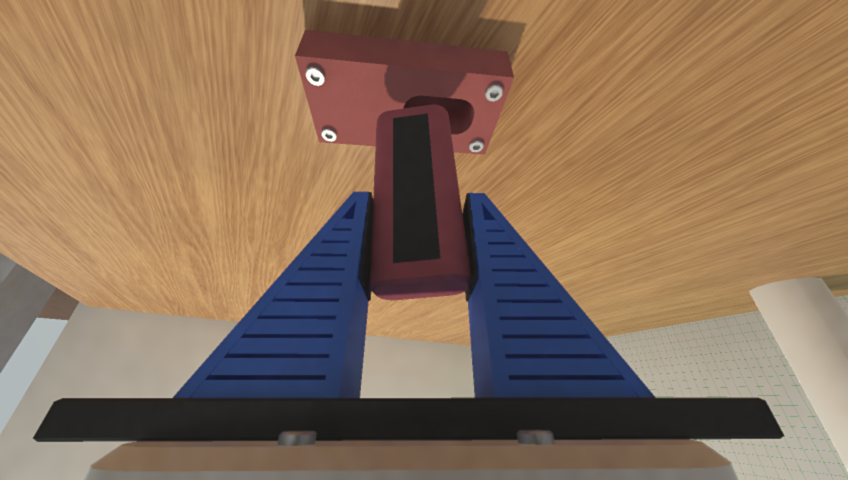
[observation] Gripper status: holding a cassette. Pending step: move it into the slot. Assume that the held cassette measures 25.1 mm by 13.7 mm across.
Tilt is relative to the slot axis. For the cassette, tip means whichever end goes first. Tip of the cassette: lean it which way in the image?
Right

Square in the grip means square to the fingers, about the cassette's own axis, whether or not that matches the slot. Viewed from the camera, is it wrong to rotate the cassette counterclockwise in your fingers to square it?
Yes

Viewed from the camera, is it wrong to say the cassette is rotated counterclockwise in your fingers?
No

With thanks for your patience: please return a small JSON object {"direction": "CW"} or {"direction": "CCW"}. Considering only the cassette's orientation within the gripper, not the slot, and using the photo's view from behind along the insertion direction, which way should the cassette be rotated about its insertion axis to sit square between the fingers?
{"direction": "CW"}

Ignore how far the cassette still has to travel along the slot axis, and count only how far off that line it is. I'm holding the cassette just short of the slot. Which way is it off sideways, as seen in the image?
Left.

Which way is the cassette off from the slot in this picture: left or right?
left

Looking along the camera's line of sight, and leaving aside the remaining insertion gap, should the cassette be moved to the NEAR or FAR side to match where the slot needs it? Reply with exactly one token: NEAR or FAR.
FAR

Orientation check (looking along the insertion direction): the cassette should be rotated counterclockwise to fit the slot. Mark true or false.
False
